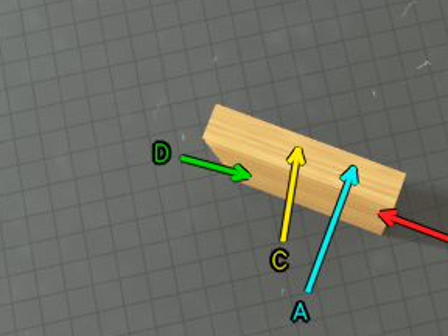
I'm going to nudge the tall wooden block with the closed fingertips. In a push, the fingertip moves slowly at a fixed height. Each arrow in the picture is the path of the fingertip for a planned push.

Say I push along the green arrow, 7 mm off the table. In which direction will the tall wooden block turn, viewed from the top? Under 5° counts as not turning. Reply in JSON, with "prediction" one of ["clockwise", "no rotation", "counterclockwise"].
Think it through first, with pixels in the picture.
The push goes from (182, 158) to (247, 175).
In the picture, it goes mostly right.
The center of mass is at (309, 177). Projected to the push's height, it's at (312, 192).
The push's line passes through the center of mass.
Pushing right, through the center of mass, slides it with almost no turn.
Answer: {"prediction": "no rotation"}
